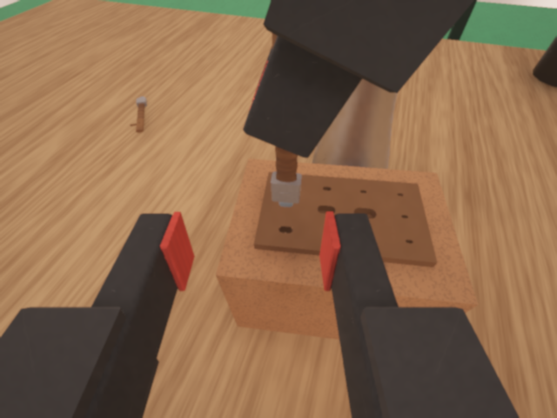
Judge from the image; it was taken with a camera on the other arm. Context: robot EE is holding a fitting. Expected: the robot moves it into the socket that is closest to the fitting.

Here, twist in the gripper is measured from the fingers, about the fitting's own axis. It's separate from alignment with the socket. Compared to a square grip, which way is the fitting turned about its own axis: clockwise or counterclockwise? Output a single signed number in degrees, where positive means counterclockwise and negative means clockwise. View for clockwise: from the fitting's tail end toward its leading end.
0

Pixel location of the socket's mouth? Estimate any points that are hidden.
(285, 229)

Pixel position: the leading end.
(285, 203)

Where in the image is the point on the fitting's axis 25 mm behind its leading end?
(286, 162)

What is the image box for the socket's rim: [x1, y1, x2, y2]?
[278, 226, 292, 233]

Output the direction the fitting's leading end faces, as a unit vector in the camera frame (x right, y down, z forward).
[0.01, 0.62, 0.78]

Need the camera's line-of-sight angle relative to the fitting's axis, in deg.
39°

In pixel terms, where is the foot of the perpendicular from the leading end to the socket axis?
(285, 203)

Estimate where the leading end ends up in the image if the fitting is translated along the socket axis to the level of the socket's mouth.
(285, 229)
